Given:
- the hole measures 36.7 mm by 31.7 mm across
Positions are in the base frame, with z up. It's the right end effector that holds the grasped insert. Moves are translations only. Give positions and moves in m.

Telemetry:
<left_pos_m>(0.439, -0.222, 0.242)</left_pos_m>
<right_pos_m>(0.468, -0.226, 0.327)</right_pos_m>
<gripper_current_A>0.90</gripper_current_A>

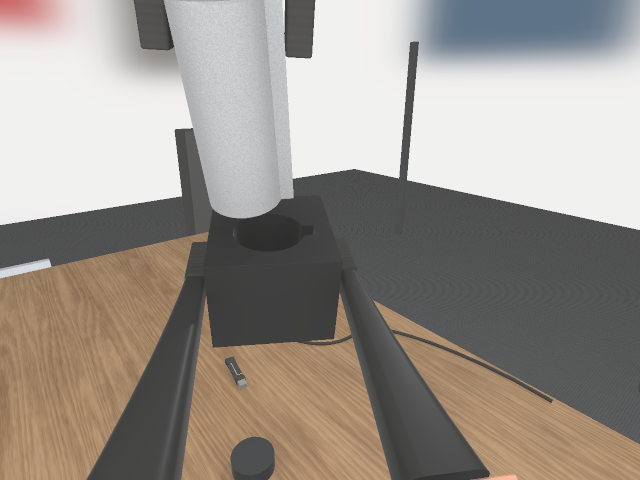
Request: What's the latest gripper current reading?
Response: 0.90 A

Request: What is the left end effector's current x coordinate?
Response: 0.439 m

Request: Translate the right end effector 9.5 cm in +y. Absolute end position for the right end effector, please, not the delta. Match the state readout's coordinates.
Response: (0.468, -0.131, 0.327)
